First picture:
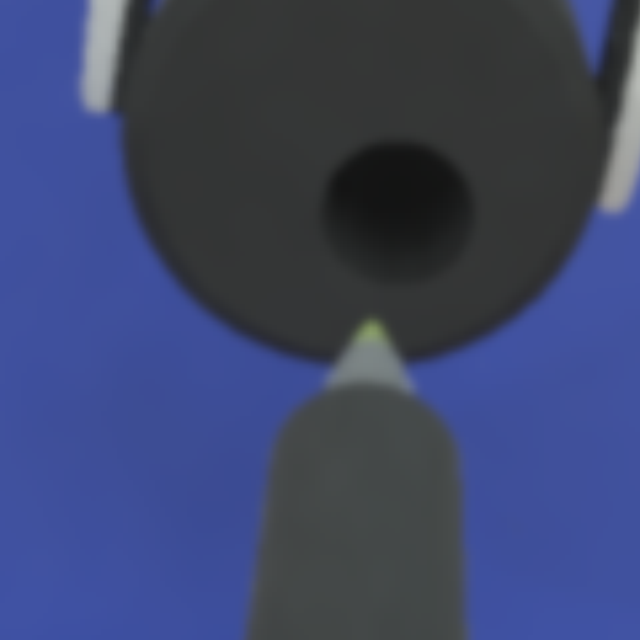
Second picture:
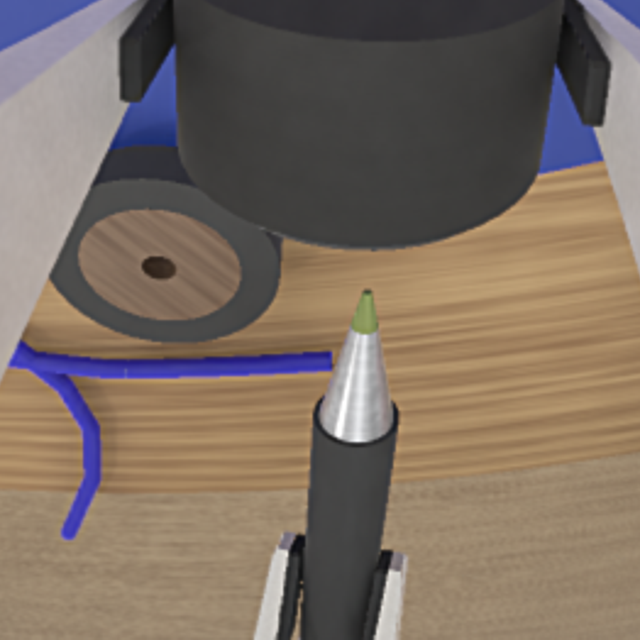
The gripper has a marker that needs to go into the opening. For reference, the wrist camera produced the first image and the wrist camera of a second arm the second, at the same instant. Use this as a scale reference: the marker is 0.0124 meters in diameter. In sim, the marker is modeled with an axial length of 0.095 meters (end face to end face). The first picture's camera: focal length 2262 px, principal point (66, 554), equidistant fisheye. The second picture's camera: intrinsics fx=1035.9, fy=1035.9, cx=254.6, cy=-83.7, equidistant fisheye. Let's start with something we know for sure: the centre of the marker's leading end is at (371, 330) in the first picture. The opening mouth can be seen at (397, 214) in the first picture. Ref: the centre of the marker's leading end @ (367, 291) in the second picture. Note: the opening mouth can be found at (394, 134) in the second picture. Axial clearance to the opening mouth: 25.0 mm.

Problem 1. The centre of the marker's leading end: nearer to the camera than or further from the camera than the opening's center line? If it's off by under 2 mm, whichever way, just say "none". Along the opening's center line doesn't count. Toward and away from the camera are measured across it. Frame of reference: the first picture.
none
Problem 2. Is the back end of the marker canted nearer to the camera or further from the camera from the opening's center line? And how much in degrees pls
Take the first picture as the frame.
0.0°
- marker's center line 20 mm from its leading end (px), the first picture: (366, 445)
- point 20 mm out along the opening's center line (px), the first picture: (396, 300)
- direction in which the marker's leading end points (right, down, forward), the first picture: [0.14, -0.46, 0.88]
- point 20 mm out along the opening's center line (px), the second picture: (383, 267)
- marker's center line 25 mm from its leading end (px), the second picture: (355, 420)
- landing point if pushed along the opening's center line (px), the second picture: (380, 129)
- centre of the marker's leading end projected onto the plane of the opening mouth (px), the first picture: (376, 219)
